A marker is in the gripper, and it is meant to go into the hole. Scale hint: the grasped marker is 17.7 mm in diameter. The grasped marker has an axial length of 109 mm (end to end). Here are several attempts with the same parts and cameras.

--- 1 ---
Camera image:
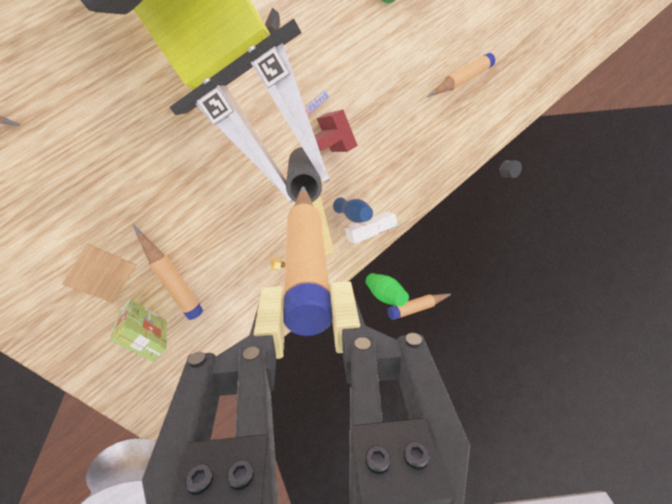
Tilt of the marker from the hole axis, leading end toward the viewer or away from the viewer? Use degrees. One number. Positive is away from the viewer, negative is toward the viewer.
-5

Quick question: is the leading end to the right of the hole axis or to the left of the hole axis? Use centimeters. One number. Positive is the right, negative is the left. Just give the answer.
-0.06

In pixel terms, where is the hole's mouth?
(304, 187)

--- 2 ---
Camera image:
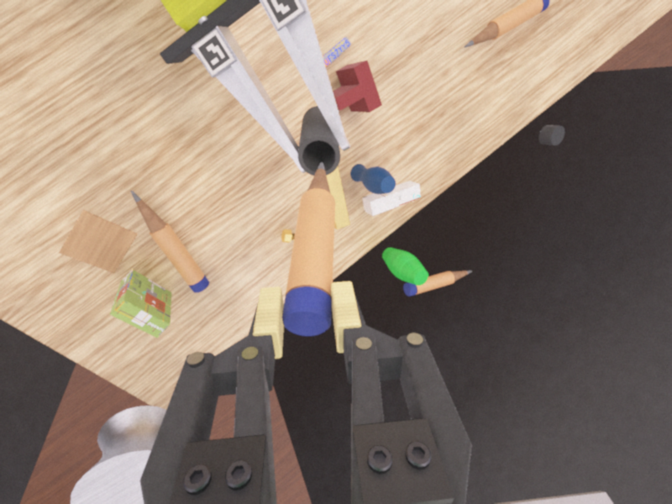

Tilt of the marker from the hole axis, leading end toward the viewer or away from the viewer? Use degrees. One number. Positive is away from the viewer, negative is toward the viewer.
-8

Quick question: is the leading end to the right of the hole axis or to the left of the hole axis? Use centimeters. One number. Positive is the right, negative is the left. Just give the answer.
0.14

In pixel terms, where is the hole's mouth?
(319, 157)

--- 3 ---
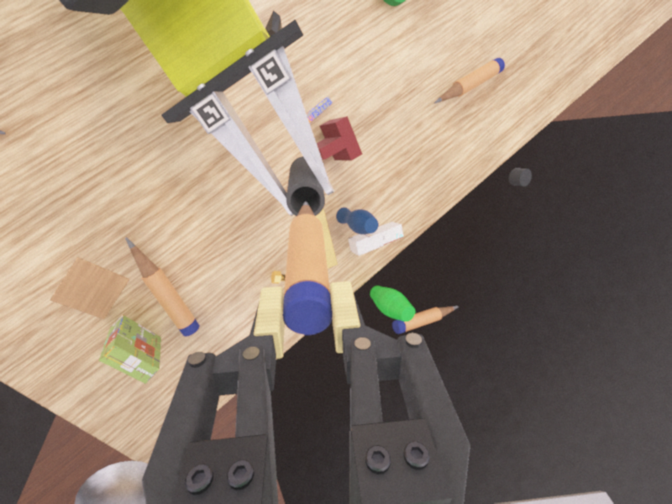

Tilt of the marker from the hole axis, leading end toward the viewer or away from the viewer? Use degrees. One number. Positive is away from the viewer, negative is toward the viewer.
0

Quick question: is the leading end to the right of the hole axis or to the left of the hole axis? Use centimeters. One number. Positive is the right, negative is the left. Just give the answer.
0.00

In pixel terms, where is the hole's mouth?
(305, 201)

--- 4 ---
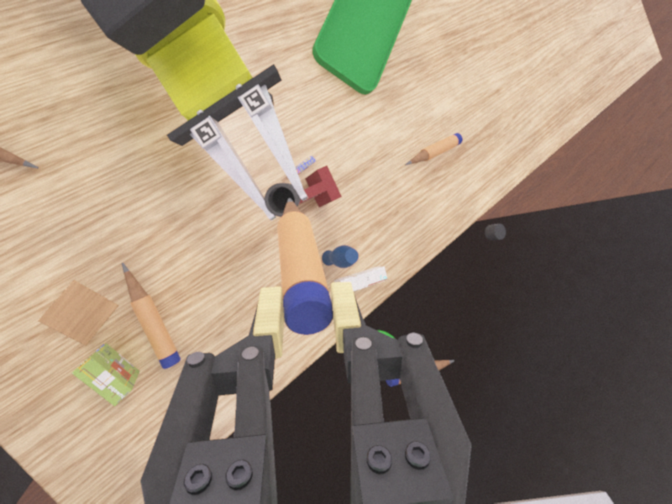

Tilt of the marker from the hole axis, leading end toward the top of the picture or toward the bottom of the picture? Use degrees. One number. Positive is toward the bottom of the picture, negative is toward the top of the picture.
-20

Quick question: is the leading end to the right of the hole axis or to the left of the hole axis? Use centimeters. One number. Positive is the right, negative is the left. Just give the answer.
0.81

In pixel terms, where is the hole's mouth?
(281, 200)

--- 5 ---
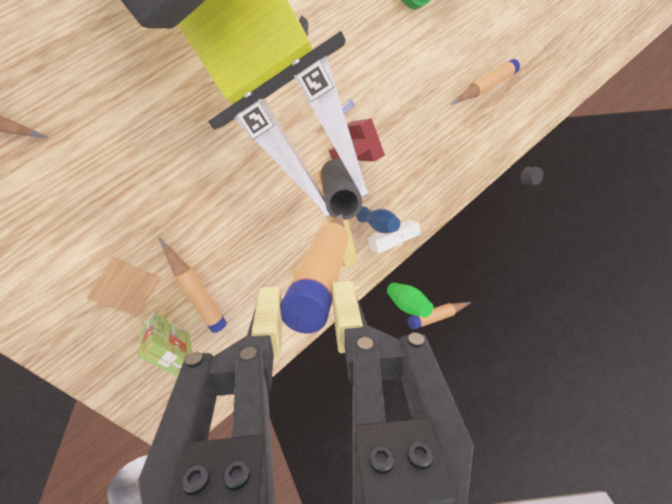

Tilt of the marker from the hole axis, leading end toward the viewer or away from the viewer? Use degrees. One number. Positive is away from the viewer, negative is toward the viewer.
9

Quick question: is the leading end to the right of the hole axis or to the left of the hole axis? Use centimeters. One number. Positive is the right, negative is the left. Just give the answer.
-0.41

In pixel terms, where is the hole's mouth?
(344, 203)

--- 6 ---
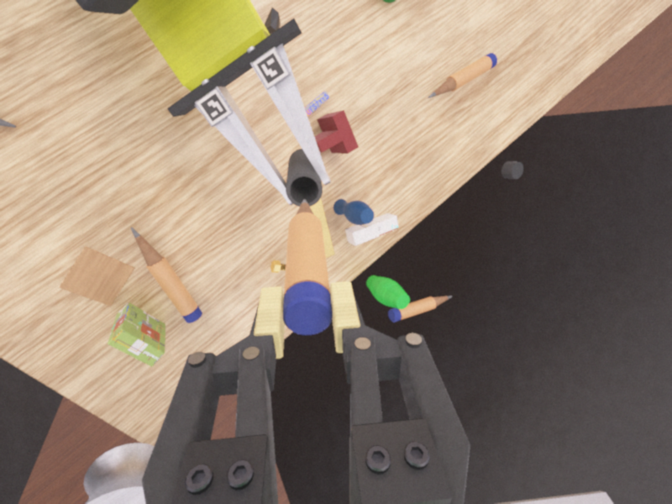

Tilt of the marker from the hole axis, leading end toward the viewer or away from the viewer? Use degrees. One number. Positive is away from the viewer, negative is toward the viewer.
0

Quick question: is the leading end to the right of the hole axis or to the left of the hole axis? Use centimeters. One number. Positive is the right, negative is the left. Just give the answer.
0.00

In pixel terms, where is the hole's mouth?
(304, 190)

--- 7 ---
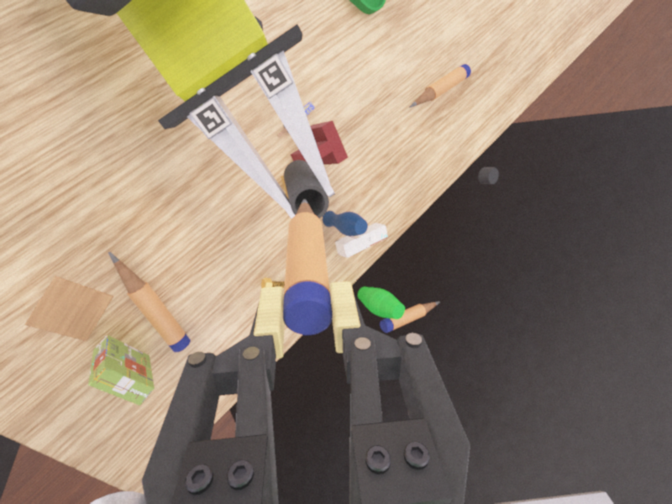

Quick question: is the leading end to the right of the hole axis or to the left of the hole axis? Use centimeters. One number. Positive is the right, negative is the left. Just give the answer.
-0.26

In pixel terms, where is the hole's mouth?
(310, 203)
